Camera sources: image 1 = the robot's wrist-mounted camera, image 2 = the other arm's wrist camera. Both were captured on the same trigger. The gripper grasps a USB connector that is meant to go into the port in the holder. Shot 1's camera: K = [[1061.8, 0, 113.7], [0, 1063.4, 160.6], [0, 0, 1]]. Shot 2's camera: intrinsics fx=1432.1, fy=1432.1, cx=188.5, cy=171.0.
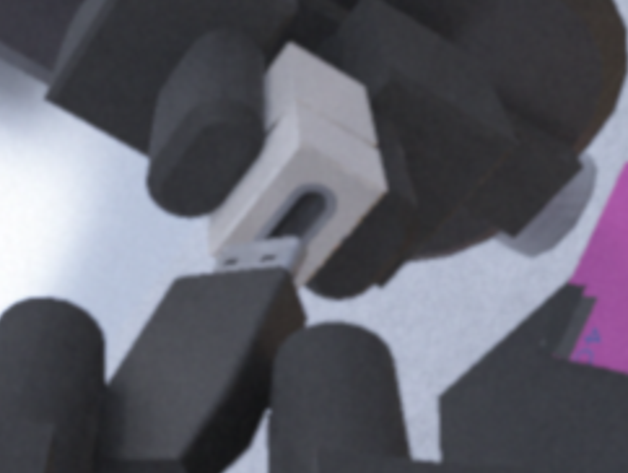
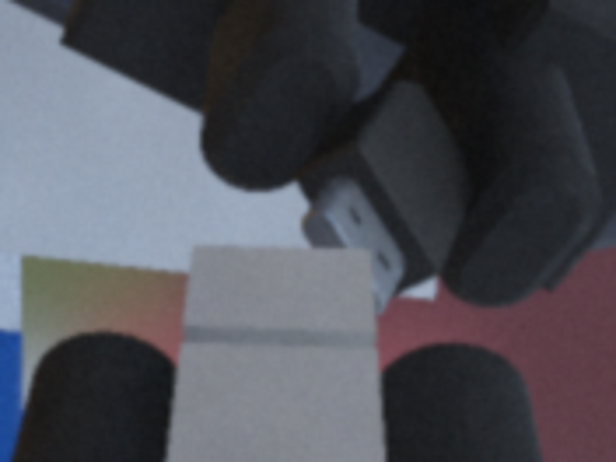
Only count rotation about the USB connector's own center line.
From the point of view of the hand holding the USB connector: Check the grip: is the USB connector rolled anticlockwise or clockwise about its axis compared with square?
anticlockwise

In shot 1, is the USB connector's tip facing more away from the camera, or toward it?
away

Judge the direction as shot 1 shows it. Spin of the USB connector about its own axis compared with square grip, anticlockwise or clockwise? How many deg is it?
anticlockwise, 25°
